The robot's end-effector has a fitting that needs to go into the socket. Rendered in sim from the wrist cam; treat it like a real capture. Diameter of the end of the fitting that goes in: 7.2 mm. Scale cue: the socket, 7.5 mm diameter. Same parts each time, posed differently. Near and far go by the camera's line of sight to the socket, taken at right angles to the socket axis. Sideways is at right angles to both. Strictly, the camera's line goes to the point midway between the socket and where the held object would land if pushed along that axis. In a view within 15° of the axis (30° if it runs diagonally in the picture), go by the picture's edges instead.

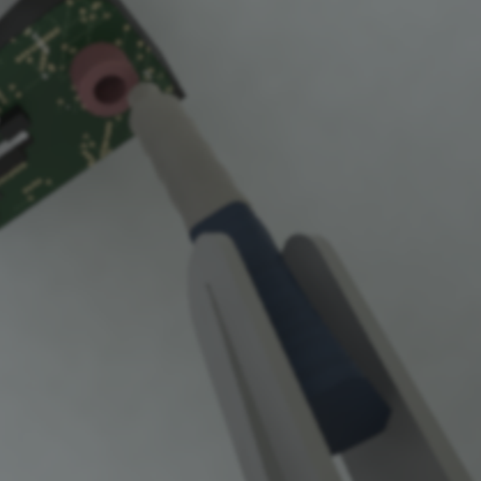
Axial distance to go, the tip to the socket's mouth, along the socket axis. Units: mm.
3 mm

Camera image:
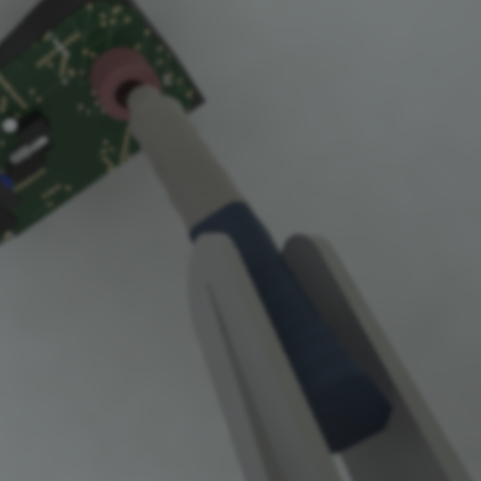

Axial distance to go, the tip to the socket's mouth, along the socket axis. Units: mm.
3 mm

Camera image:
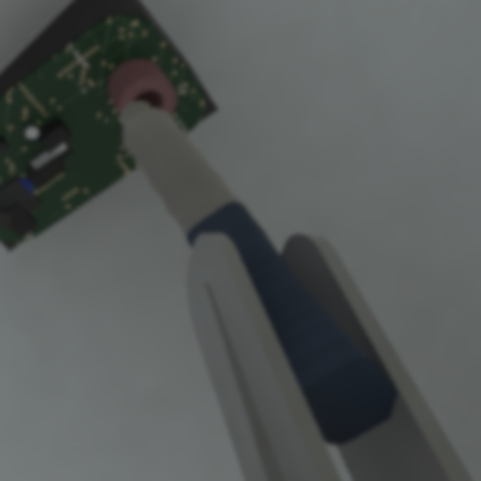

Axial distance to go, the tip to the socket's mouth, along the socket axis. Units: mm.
11 mm

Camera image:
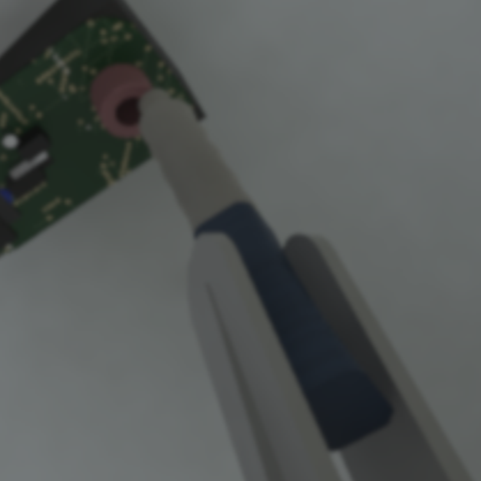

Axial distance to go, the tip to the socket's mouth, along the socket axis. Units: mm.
1 mm

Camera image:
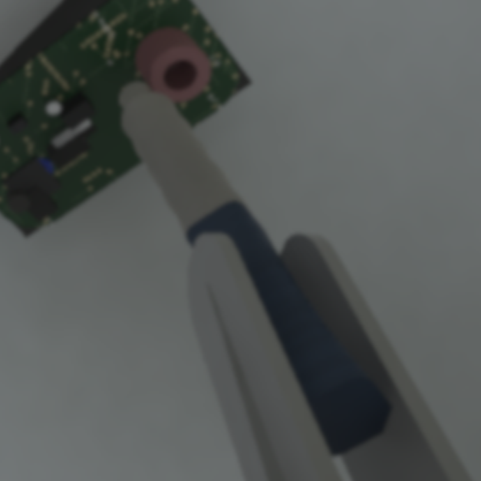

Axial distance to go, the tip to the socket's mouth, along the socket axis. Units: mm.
0 mm

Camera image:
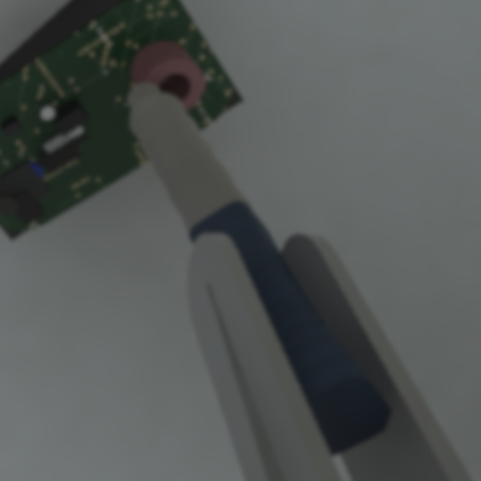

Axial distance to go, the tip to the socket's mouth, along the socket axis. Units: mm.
1 mm

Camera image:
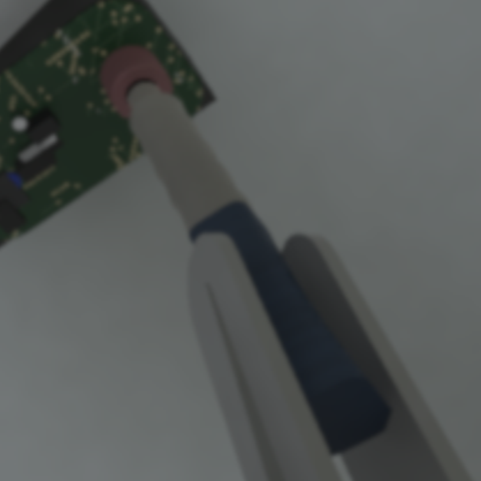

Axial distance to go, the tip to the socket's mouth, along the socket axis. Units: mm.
2 mm

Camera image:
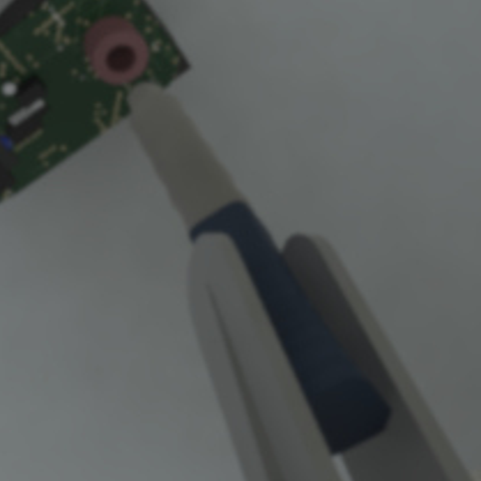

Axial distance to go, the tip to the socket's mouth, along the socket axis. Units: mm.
21 mm
